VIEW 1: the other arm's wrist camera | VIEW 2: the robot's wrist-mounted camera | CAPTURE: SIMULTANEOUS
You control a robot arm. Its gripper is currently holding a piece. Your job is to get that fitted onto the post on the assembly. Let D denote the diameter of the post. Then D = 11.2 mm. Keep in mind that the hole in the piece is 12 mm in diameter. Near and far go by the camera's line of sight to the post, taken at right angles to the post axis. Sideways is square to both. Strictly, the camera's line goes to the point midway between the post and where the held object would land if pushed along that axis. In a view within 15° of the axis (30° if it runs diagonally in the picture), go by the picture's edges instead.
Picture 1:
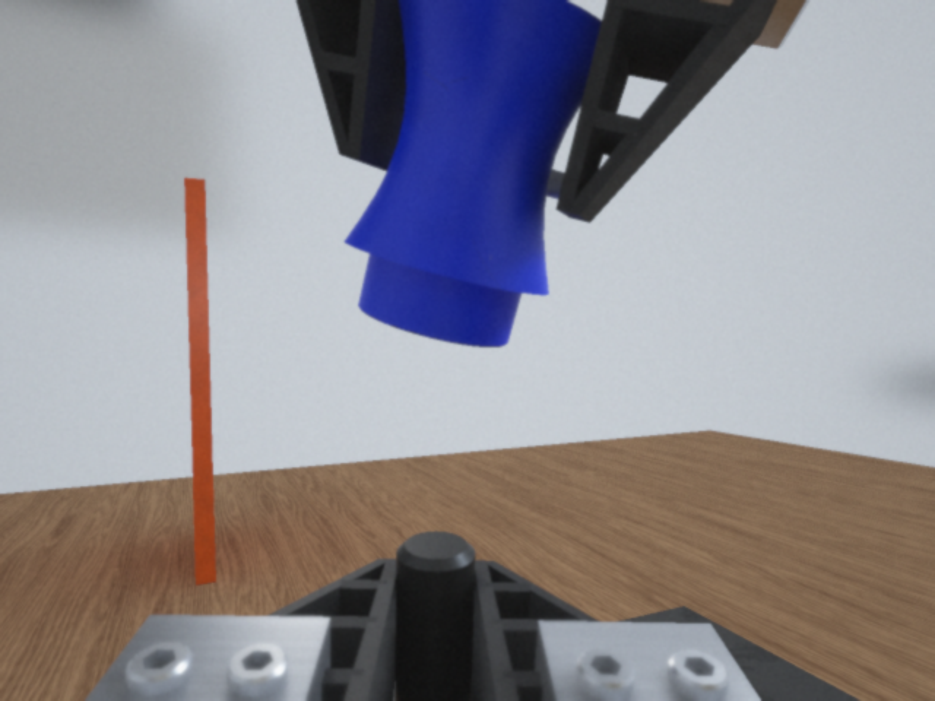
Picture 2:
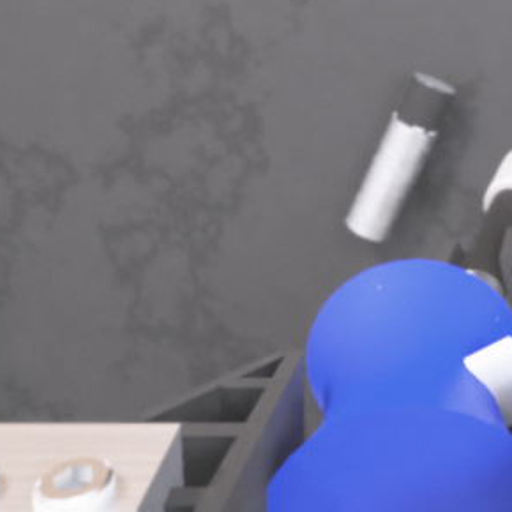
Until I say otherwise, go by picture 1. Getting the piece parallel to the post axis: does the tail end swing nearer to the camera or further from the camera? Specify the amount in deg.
Further, 4.9°
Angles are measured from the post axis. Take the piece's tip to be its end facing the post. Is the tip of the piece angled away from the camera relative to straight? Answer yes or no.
yes
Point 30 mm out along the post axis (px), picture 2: (440, 385)
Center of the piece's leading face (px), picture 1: (433, 324)
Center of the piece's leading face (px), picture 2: (416, 330)
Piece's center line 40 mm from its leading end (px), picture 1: (504, 38)
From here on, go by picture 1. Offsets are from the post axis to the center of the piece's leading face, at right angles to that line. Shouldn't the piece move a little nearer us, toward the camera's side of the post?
Yes
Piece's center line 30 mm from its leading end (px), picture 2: (413, 463)
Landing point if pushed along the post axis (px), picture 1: (430, 517)
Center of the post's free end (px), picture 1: (436, 544)
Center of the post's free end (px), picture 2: (474, 299)
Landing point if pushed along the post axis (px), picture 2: (456, 254)
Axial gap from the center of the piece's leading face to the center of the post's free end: 30.1 mm
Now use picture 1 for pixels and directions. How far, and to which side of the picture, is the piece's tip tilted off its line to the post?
12.8° to the left
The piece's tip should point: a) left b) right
b
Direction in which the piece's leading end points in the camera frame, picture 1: [-0.25, 0.94, 0.22]
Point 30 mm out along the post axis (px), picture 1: (440, 331)
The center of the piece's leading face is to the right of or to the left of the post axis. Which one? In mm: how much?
Left, 0.9 mm
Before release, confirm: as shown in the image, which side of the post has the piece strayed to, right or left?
Left
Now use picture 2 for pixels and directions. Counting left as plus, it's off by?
6.7 mm
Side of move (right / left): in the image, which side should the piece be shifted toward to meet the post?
Right
